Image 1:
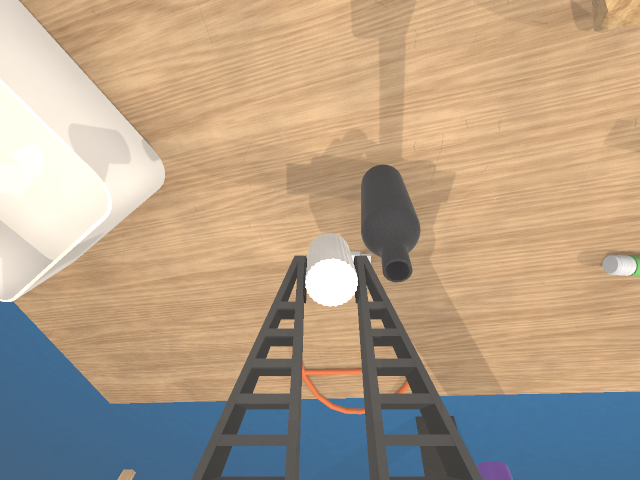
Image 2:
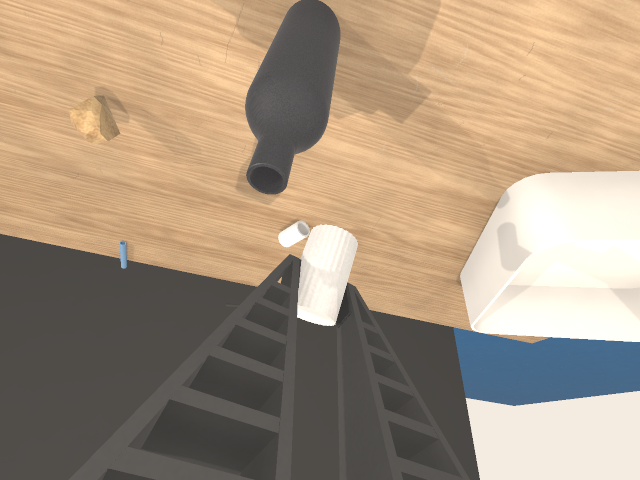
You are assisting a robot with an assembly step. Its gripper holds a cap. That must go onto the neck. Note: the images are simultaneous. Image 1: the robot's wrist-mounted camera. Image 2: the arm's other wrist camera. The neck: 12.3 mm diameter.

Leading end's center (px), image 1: (329, 252)
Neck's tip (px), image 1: (397, 271)
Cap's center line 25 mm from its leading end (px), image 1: (331, 279)
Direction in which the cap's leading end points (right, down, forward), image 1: [0.00, -0.31, 0.95]
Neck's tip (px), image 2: (266, 180)
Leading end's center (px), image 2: (334, 238)
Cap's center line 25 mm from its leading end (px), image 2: (311, 306)
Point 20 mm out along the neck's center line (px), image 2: (250, 233)
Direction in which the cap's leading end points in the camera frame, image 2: [0.30, -0.83, 0.46]
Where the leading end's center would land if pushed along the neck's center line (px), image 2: (334, 231)
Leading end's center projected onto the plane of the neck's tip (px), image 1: (329, 248)

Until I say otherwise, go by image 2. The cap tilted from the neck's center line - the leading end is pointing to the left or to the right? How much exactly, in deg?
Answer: Right, 10°

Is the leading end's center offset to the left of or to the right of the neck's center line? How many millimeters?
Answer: Right, 24.5 mm

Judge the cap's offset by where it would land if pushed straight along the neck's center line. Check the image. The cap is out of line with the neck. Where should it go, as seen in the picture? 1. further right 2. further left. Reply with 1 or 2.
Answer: 2

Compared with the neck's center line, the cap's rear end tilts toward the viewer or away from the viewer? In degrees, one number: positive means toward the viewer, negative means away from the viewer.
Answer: -9

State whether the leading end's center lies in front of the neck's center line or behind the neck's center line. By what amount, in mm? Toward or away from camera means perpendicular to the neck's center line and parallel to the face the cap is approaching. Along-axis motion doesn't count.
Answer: Behind, 18.0 mm

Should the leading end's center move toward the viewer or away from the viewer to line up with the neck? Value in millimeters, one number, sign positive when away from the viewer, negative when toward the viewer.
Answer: -18.0

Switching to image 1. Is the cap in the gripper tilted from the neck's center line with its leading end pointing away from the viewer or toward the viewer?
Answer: Away

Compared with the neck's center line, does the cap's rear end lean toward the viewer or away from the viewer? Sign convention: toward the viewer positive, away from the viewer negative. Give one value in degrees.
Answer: 11
